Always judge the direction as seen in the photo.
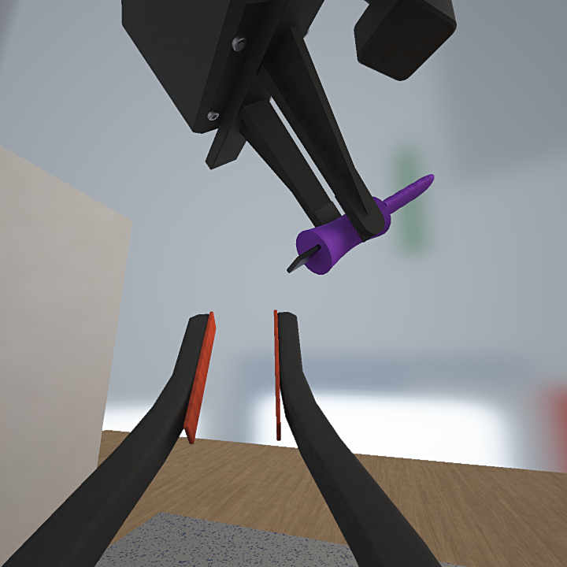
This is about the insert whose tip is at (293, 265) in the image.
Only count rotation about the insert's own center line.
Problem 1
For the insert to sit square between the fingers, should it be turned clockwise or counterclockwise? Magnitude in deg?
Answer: clockwise, 11°

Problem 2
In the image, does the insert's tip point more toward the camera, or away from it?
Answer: toward

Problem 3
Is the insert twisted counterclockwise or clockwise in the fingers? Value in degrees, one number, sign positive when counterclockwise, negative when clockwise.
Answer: 11
